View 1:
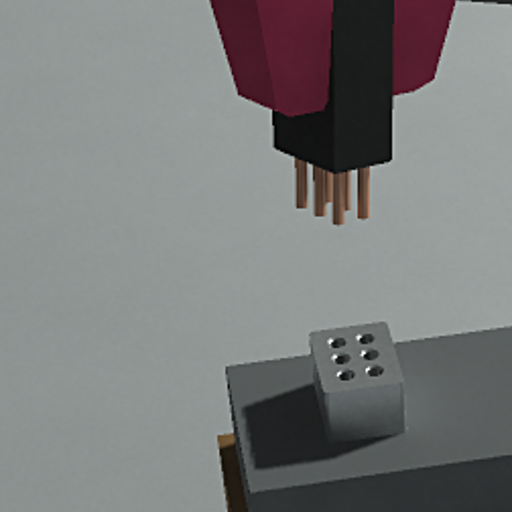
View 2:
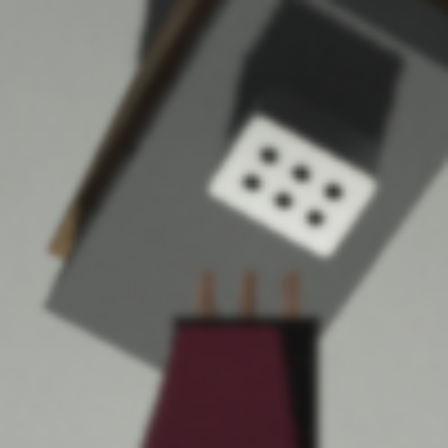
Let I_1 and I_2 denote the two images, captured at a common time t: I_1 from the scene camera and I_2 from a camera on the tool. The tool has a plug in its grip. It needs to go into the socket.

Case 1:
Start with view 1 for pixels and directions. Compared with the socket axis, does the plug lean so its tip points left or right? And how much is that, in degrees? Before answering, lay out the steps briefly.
Tip at [332, 212]
20 mm back along its center line: [331, 34]
If it were straight, that would be at [318, 48]
The difference has a component of 14.4 px right
At about 9.29 px/mm, that's 14.4 / 9.29 = 1.6 mm
Its tail end leans asin(1.6 / 20) = 5° that way, so its tip points left
So: left, 5°

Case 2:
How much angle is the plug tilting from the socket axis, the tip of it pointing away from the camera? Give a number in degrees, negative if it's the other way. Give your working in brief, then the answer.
If it were straight, the plug would be seen about 59° from end-on
It's seen about 71° from end-on
Its tail end leans 71 - 59 = 12° away from the camera, so its tip points towards the camera
So: -12

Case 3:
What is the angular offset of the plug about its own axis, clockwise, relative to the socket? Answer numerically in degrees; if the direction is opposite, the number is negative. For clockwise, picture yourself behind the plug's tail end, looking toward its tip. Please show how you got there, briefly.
Across its tip, its midline runs from [316, 215] to [348, 208]
Matched to the socket, that would run from [312, 212] to [351, 211]
So it's rolled about 29° counterclockwise
So: -29

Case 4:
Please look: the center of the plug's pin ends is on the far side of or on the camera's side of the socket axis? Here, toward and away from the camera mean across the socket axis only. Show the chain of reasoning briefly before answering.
View 1: tip at [332, 212], socket at [355, 356]
View 2: tip at [249, 292], socket at [292, 187]
Let g be the gap along the axis, d the offset away from view 1's camera, and s the offset to the right in view 1
s ≈ -1.4 mm
In view 1 it looks 16.4 mm out along the axis: 0.82 g + 0.57 d = 16.4
In view 2 it looks -1.1 mm across the axis (right is positive): 0.93 d - 0.38 s = -1.1
Solving: g = 21.2 mm, d = -1.8 mm
So: camera's side
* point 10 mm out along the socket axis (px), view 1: [350, 286]
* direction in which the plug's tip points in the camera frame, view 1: [-0.01, 0.86, 0.51]
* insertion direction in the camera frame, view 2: [0.10, -0.40, 0.91]
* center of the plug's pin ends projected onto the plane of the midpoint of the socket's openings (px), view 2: [285, 167]
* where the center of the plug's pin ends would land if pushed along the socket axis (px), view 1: [345, 365]
